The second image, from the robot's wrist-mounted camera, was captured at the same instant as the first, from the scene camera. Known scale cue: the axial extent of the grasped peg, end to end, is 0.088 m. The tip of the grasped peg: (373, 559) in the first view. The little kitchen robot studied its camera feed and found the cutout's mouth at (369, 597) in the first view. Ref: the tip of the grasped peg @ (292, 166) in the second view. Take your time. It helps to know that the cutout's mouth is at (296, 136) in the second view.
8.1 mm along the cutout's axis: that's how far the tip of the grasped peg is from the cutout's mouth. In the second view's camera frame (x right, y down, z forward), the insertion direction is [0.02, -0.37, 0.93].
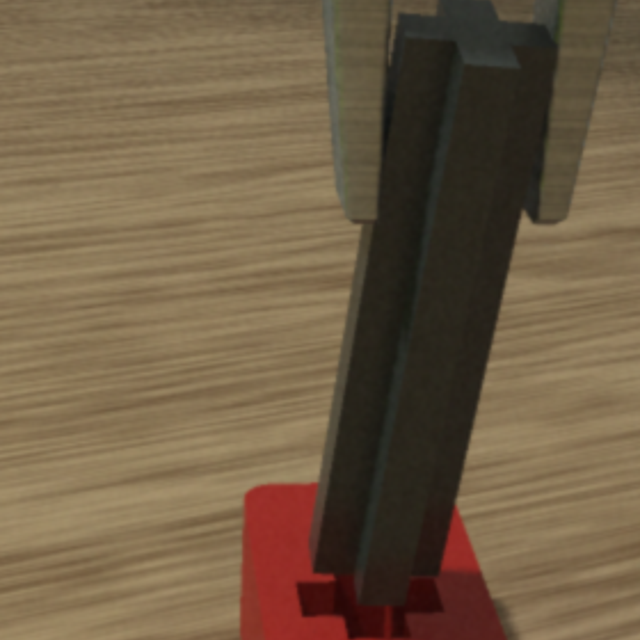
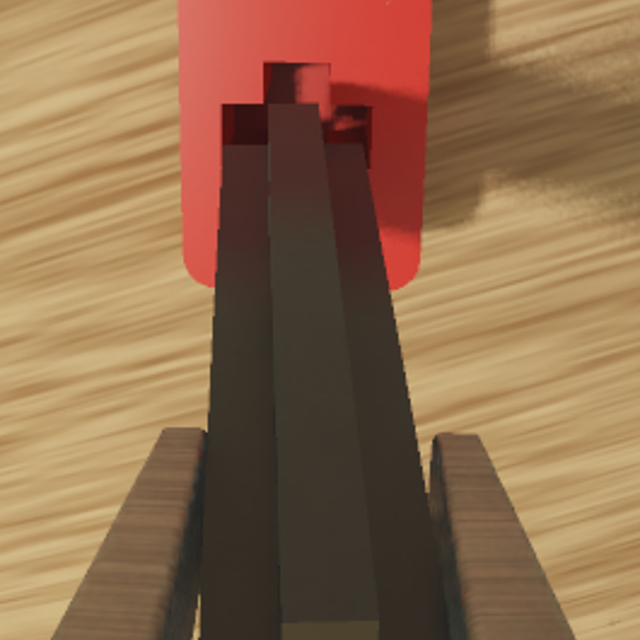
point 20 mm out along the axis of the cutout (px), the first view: (377, 482)
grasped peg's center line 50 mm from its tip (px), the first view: (427, 284)
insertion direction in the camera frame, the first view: [-0.05, 0.93, 0.36]
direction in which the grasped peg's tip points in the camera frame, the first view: [-0.13, 0.84, 0.53]
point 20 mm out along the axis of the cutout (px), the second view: (291, 173)
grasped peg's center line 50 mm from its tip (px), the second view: (306, 392)
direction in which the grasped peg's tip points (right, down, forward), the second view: [-0.04, -0.55, 0.84]
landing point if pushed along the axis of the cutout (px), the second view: (294, 151)
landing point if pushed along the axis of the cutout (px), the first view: (370, 605)
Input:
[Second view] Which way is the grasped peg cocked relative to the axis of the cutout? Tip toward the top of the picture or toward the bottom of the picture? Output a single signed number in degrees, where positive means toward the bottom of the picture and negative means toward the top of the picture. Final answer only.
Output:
-11
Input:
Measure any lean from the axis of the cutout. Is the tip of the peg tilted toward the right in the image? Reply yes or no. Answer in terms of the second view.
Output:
no
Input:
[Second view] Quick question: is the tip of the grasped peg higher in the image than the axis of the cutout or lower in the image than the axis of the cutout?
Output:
lower
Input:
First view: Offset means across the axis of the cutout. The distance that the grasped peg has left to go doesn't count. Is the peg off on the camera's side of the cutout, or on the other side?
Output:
the camera's side
